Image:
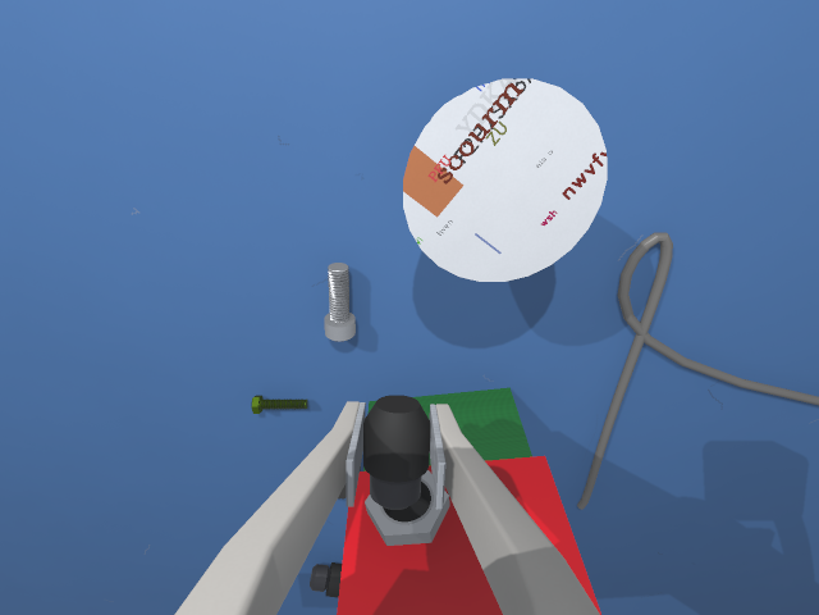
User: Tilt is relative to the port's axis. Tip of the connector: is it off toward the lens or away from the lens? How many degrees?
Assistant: Toward the lens, 18°
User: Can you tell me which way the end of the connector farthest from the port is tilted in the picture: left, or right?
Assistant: Right
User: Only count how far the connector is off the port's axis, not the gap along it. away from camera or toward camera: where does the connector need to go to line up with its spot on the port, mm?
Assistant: away from camera, 5.3 mm
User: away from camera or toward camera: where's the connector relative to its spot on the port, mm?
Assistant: toward camera, 5.3 mm
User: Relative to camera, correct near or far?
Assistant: Far
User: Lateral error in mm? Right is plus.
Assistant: -4.0 mm
